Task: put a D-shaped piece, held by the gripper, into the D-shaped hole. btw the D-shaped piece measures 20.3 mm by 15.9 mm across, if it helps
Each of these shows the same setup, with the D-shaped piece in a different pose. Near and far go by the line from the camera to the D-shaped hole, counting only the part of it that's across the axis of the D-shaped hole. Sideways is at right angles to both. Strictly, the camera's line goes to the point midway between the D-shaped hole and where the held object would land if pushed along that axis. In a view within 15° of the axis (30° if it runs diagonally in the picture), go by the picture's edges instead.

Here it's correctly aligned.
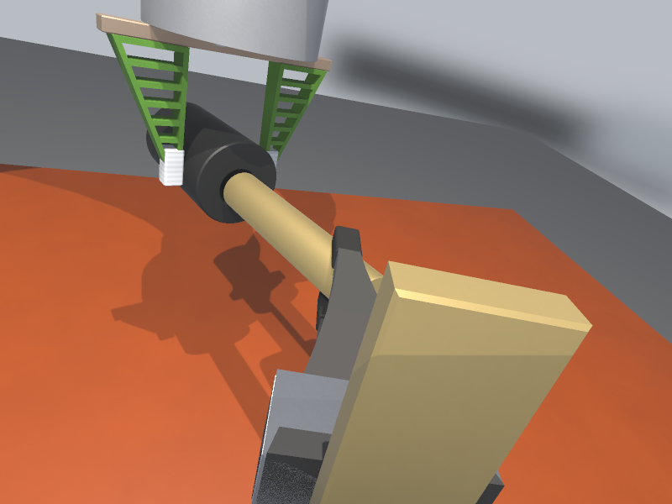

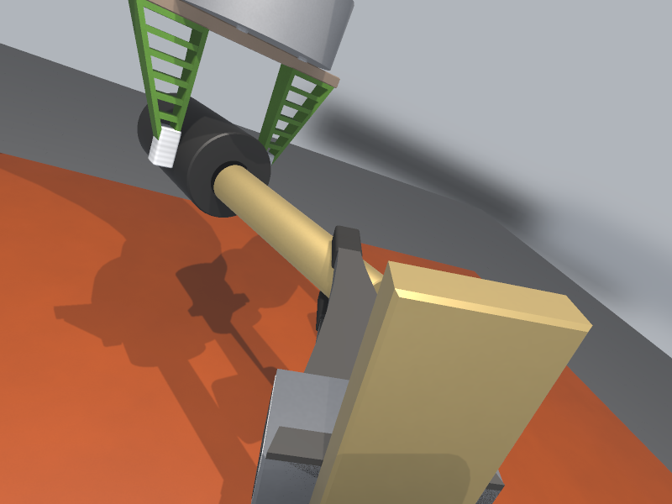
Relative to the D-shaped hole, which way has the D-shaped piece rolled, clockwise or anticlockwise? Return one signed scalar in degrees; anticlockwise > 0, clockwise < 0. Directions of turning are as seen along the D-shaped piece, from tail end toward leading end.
-5
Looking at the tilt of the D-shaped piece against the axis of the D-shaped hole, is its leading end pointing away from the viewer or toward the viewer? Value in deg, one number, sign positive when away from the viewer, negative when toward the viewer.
-6
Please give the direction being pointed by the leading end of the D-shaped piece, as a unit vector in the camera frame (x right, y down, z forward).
[-0.66, -0.52, 0.55]
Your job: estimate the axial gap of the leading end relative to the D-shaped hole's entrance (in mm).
0.9 mm
